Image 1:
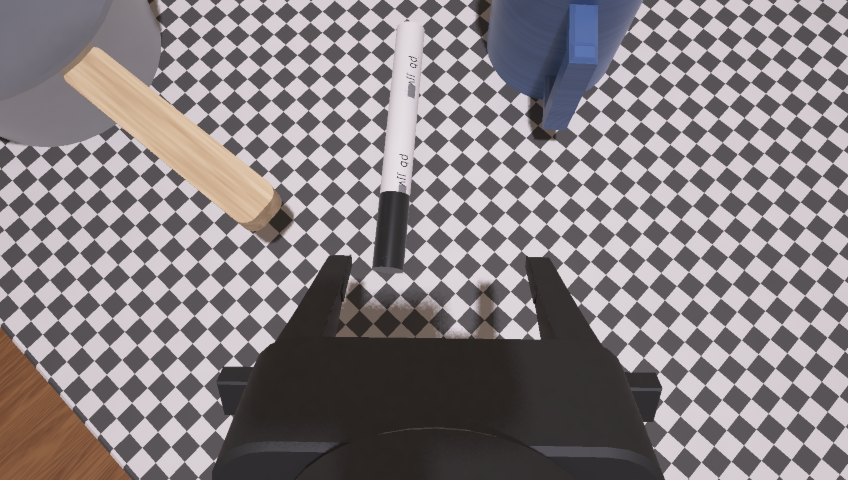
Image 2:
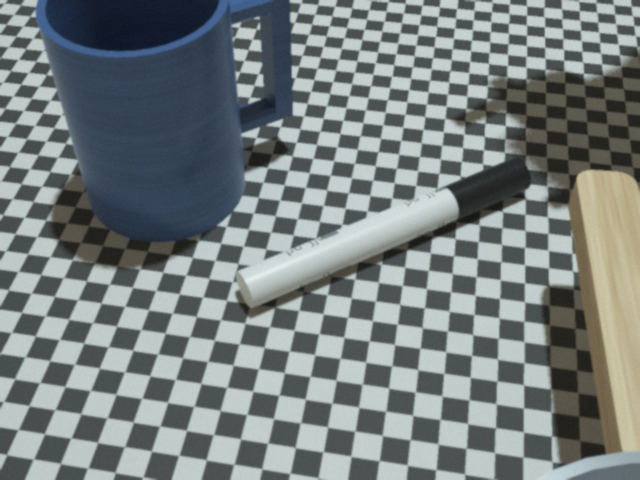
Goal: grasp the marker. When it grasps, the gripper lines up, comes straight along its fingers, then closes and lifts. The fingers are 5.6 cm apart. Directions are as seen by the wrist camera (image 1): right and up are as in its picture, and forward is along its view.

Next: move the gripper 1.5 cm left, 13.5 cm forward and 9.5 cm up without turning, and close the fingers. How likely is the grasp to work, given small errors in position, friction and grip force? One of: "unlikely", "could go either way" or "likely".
could go either way

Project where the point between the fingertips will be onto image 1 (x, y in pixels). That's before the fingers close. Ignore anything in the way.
(405, 79)

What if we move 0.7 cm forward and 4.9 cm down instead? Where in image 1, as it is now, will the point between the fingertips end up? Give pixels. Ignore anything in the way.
(437, 405)

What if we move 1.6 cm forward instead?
(437, 258)

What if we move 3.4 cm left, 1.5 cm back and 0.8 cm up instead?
(326, 234)

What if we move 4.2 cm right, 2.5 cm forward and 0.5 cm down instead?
(550, 271)

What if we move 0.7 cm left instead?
(417, 260)

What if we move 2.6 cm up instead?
(438, 180)

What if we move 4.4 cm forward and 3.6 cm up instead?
(435, 165)

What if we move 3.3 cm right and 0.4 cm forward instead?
(538, 260)
